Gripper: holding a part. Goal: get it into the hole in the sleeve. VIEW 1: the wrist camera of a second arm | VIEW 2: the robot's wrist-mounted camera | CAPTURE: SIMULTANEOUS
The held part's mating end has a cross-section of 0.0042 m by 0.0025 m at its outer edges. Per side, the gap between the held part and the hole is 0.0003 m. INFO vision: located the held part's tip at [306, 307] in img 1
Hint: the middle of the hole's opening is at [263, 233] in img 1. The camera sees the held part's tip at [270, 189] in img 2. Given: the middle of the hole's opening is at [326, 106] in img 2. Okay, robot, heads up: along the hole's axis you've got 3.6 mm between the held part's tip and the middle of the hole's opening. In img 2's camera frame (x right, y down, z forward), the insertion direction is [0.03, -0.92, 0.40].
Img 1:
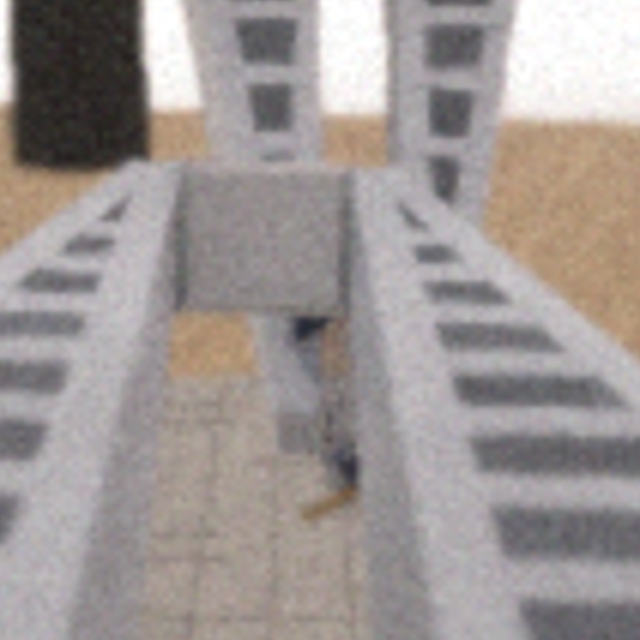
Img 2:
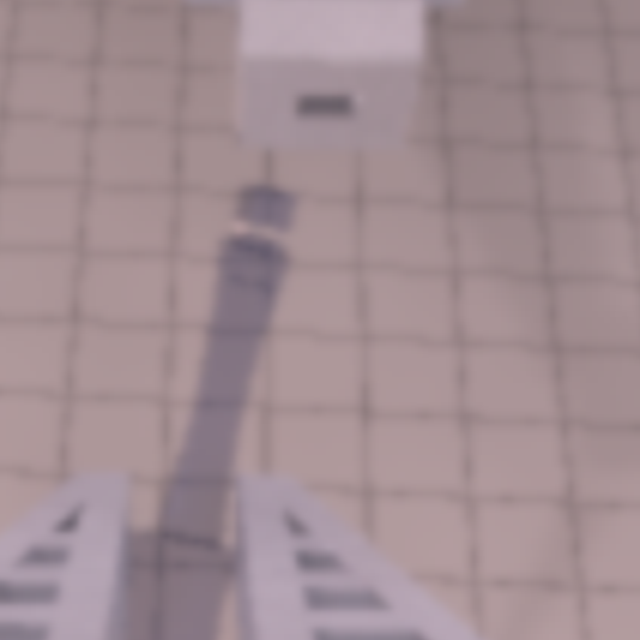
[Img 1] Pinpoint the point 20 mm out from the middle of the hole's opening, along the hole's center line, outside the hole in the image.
[264, 230]
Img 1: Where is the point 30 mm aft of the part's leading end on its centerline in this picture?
[353, 417]
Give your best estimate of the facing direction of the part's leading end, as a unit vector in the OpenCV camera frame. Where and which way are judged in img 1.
[-0.20, -0.45, -0.87]
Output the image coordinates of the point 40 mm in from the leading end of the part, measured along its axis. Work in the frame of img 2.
[166, 634]
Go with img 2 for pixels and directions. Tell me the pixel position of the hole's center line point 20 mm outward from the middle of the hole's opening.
[329, 312]
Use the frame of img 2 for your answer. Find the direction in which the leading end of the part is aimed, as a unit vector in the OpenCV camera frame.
[0.22, -0.97, -0.08]
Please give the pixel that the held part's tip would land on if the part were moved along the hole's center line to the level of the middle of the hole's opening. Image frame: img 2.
[270, 155]
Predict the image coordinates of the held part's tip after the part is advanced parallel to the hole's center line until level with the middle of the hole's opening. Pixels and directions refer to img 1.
[307, 309]
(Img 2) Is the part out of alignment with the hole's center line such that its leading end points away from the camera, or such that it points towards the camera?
towards
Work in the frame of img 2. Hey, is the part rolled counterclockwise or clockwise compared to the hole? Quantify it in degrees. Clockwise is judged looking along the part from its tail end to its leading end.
Can't tell exactly from this view: probably between 53° clockwise and 20° clockwise. A closer look or another angle would help.
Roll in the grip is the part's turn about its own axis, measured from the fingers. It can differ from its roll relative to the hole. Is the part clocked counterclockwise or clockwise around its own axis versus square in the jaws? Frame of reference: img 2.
clockwise
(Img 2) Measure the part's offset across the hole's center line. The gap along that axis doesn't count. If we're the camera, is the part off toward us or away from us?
away from us
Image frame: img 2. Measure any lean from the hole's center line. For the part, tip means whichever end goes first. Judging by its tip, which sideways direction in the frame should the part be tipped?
Left
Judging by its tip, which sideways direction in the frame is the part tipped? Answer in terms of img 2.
Right
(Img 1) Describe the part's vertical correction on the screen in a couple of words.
Move it up
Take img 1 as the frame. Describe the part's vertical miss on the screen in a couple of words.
Too far down
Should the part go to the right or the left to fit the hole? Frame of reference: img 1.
It should go to the left.
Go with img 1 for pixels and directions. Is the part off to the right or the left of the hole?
It's off to the right.
